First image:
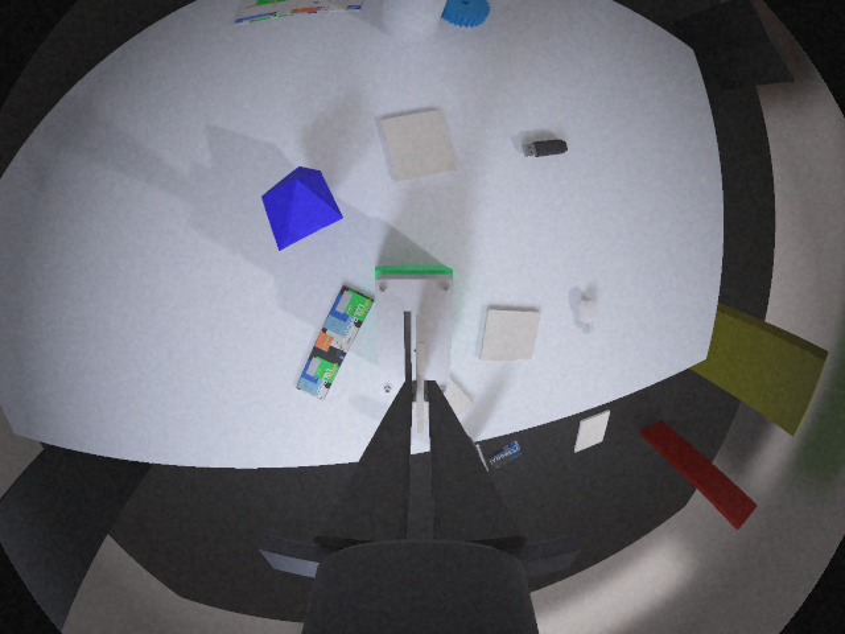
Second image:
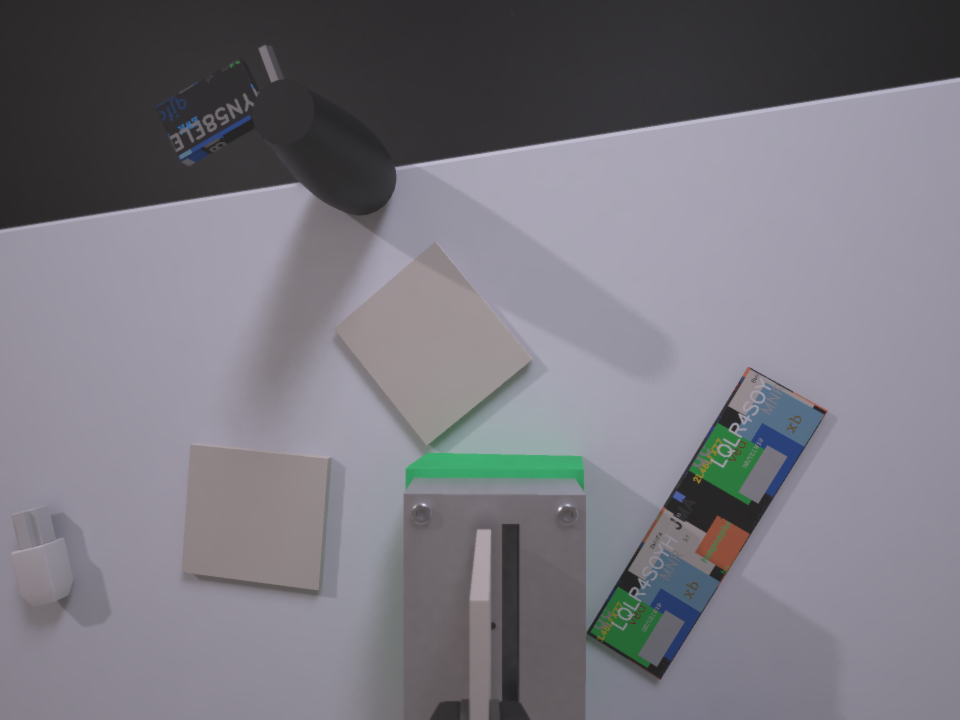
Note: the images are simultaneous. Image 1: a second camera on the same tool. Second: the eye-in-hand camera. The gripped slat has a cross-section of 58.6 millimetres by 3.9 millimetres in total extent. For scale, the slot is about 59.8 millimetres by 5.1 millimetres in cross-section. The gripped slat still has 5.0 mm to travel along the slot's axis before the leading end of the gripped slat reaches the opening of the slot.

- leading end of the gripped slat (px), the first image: (418, 353)
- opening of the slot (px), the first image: (407, 350)
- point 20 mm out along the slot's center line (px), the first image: (407, 362)
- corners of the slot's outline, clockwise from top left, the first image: (403, 310), (411, 310), (411, 385), (405, 386)
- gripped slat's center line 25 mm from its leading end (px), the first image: (419, 369)
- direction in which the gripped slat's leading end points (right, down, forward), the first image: [-0.02, -0.32, 0.95]
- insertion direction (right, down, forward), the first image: [-0.02, -0.32, 0.95]
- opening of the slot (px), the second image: (510, 625)
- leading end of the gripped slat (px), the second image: (484, 631)
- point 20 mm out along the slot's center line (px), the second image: (512, 657)
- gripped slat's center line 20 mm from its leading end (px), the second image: (482, 665)
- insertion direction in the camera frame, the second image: [0.02, 0.00, 1.00]
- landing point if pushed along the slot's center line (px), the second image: (484, 624)
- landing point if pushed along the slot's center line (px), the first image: (418, 350)
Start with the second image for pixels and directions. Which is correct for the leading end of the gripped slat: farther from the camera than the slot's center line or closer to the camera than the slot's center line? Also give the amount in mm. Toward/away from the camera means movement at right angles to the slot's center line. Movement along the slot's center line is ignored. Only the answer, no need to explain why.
0.4 mm closer
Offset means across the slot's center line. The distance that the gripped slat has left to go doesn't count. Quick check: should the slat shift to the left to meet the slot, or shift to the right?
It should shift to the right.
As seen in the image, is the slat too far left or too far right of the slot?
Too far left
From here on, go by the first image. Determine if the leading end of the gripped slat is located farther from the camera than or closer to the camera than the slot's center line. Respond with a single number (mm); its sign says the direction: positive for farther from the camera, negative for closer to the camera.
0.3
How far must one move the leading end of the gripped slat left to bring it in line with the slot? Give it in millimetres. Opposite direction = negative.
7.8
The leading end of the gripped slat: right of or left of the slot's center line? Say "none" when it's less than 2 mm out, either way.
right
